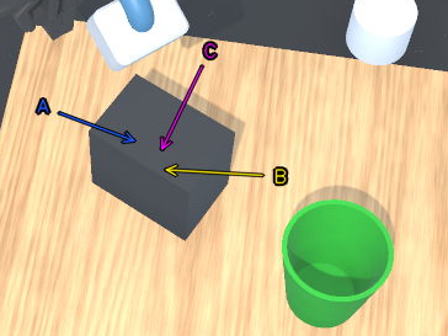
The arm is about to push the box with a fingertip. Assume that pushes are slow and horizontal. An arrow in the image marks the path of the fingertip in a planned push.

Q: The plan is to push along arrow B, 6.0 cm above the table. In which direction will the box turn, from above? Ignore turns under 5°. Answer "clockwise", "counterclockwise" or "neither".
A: clockwise

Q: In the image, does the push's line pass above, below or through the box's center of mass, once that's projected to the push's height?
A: Below it

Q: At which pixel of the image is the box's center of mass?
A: (160, 158)
